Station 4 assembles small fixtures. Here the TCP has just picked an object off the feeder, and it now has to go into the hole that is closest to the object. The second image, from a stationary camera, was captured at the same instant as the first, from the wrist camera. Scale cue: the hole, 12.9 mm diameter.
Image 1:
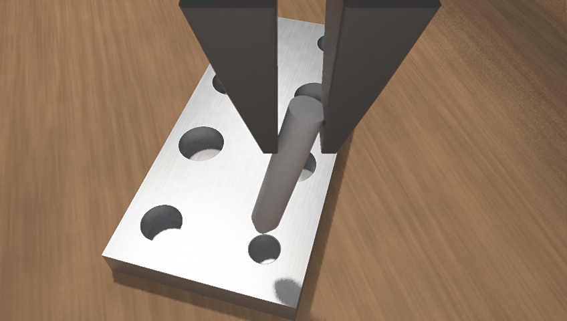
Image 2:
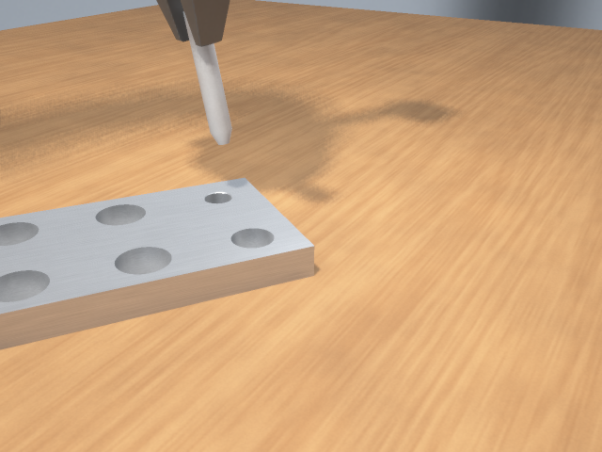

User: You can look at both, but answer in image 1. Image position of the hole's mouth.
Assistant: [264, 248]

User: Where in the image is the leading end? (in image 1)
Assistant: [262, 227]

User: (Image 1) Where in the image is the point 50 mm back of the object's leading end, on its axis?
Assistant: [298, 133]

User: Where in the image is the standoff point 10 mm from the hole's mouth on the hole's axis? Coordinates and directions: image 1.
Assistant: [263, 237]

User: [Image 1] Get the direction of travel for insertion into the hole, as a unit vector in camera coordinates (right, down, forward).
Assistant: [0.00, 0.61, 0.79]

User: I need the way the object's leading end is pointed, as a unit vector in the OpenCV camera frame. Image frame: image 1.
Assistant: [-0.23, 0.63, 0.74]

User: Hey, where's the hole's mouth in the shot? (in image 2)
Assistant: [218, 197]

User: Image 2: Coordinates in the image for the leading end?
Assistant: [224, 143]

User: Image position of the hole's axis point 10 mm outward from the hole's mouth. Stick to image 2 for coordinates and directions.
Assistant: [217, 178]

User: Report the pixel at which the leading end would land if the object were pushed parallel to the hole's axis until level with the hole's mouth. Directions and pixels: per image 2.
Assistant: [226, 195]

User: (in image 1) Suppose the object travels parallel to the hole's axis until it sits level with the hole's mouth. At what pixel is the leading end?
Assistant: [264, 259]

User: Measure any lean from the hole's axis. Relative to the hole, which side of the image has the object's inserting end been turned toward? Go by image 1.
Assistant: Left

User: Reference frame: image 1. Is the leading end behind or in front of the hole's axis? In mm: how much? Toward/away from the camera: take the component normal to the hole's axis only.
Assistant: in front, 4.8 mm

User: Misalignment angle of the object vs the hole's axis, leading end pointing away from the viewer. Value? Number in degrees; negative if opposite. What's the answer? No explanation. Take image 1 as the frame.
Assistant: -1

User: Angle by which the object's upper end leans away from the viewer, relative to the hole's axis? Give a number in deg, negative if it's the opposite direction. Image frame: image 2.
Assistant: 10

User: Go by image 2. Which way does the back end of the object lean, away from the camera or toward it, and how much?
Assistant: Away from the camera, 10 degrees.

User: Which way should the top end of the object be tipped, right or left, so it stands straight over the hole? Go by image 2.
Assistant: It should be tipped right.

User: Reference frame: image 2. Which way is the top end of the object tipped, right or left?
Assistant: It's tipped left.
